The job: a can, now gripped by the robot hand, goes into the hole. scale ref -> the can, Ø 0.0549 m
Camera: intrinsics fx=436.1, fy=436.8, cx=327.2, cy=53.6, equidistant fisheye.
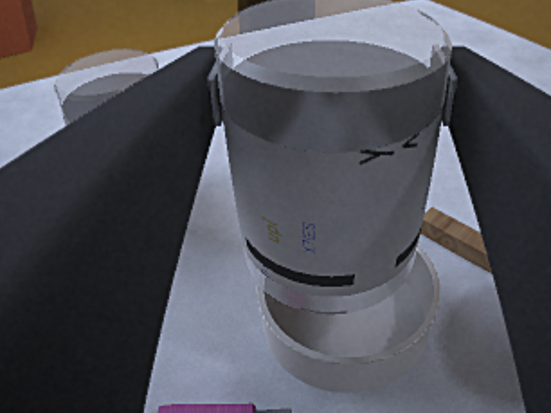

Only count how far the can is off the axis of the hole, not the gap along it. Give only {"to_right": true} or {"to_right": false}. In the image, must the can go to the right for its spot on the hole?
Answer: {"to_right": true}
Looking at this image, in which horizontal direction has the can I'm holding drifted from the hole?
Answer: To the left.
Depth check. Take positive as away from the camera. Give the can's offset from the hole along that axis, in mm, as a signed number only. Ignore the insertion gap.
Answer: -3.0
